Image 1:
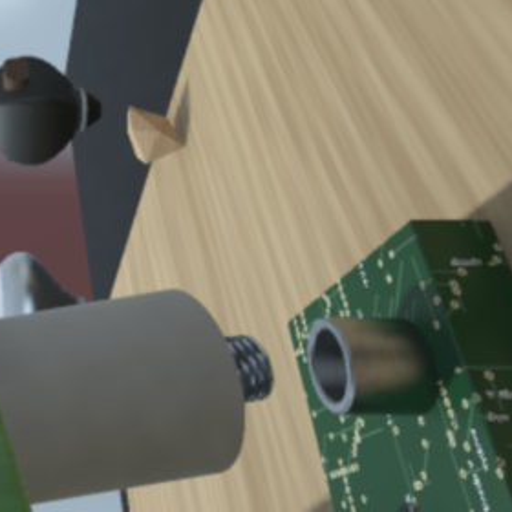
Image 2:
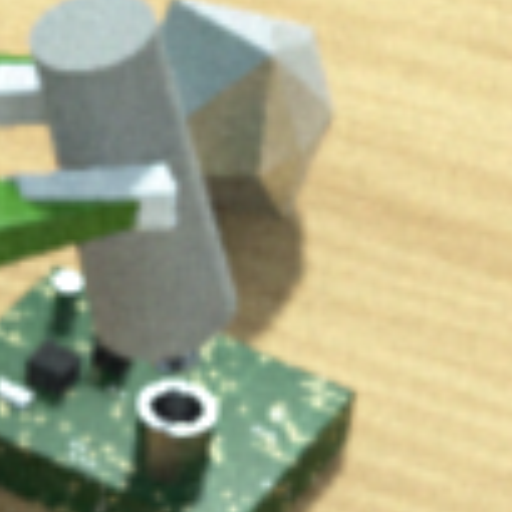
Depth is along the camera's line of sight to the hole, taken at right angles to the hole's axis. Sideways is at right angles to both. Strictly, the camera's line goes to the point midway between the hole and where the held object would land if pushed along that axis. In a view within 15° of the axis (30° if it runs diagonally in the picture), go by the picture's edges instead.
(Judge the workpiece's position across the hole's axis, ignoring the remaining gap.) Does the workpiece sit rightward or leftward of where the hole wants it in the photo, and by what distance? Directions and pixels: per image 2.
Leftward, 1 mm
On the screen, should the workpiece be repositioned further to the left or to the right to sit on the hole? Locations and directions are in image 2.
It should be repositioned further to the right.
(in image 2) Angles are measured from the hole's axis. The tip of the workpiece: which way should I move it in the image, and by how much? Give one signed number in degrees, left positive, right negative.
15.6°
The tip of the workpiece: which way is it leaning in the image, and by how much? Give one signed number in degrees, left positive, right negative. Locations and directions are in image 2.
-15.6°
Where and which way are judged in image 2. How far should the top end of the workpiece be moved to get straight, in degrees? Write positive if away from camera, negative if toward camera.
+6.0°
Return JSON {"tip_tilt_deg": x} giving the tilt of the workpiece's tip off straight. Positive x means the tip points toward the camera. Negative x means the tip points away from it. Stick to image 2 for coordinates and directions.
{"tip_tilt_deg": -6.0}
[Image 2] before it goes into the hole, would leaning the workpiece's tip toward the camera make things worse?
no
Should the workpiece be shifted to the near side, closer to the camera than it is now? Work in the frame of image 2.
No
